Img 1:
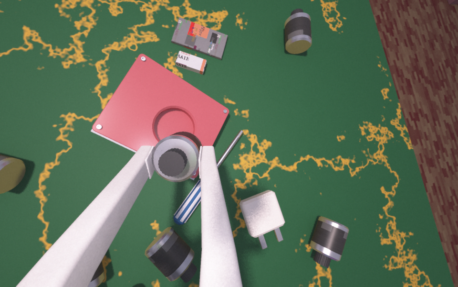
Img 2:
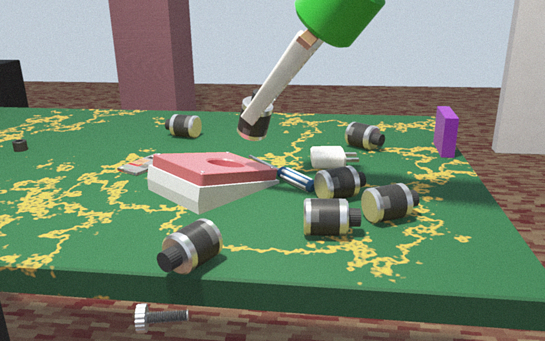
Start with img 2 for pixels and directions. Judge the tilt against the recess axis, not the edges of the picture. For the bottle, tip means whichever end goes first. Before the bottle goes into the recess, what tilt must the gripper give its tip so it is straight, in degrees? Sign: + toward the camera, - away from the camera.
+21°
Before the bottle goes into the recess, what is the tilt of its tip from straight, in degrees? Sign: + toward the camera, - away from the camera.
-21°
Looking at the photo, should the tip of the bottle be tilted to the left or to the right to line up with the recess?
To the right.
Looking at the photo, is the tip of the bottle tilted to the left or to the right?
To the left.
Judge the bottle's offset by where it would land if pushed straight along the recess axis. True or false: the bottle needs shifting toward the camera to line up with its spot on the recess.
False
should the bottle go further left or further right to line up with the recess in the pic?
further left
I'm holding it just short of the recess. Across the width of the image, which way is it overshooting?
To the right.
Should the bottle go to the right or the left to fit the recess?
It should go to the left.
